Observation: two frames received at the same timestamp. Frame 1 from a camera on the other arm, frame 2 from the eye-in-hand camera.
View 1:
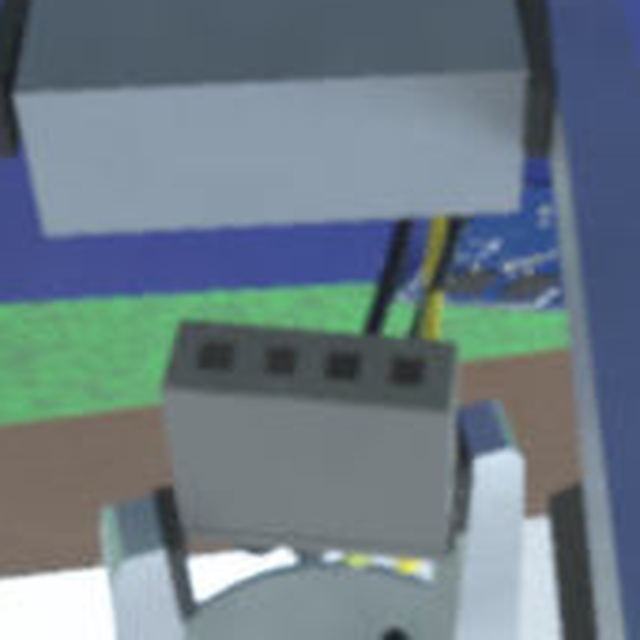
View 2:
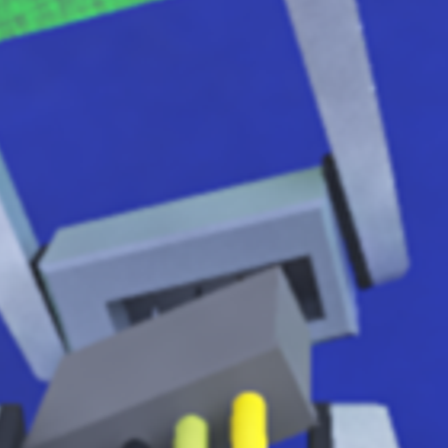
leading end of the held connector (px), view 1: (311, 363)
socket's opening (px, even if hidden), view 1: (303, 136)
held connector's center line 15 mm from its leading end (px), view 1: (317, 458)
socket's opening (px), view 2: (215, 310)
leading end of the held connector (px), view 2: (185, 343)
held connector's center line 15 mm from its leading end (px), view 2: (172, 399)
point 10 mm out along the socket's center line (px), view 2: (210, 339)
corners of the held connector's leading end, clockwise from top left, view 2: (61, 355), (279, 263), (310, 330), (96, 417)
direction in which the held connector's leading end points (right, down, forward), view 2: [0.01, -0.48, 0.88]
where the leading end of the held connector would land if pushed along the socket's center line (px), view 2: (200, 271)
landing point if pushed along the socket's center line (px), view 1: (299, 182)
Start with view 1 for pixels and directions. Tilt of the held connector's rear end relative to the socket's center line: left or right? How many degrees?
0 degrees
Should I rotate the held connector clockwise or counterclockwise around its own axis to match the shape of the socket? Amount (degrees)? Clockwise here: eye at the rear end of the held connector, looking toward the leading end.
10 degrees clockwise
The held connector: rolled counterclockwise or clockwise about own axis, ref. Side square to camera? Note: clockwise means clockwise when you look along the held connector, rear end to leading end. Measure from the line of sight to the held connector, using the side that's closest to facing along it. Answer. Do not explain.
counterclockwise
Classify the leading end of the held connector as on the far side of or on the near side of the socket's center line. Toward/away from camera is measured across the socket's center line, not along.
near side
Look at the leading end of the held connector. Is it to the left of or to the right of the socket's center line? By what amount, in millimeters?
0.6 mm left
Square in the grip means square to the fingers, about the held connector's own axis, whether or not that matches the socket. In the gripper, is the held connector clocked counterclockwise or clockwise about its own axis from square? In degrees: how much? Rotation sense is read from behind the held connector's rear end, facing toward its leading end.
24 degrees counterclockwise
